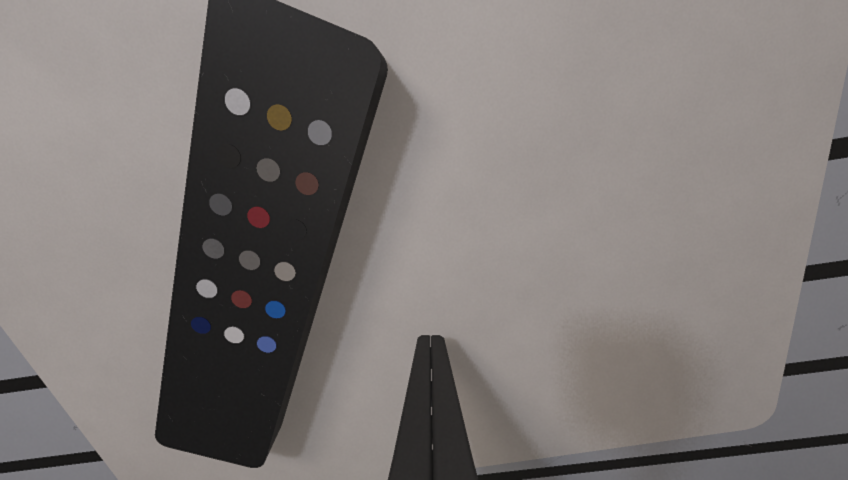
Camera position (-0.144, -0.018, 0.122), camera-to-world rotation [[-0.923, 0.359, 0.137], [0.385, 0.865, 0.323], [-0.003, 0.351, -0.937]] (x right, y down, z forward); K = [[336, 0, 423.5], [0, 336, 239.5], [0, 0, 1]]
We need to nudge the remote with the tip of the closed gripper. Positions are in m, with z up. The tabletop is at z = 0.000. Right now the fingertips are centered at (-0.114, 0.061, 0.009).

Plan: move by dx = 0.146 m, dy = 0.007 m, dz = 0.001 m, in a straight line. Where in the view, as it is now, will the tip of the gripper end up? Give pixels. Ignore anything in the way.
(145, 453)

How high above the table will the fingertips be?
0.011 m

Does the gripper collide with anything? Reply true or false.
true

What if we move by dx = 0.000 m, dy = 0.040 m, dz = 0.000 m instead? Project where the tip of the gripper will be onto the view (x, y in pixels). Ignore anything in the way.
(464, 408)

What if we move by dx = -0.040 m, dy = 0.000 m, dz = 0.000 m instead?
(526, 305)

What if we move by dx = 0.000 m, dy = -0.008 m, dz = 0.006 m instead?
(423, 334)
